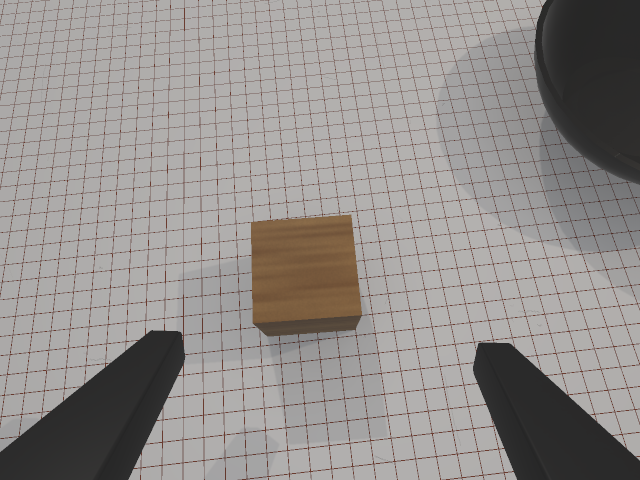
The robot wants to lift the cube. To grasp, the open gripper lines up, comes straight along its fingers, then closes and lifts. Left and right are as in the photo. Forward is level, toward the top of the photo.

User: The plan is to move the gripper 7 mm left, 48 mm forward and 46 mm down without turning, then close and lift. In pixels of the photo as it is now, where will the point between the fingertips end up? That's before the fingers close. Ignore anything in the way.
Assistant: (311, 241)

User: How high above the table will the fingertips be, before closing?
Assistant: 28 mm

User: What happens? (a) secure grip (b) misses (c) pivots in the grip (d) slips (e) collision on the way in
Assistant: a

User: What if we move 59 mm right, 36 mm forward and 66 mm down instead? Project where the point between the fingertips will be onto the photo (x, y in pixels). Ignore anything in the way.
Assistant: (458, 280)

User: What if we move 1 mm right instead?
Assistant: (331, 350)
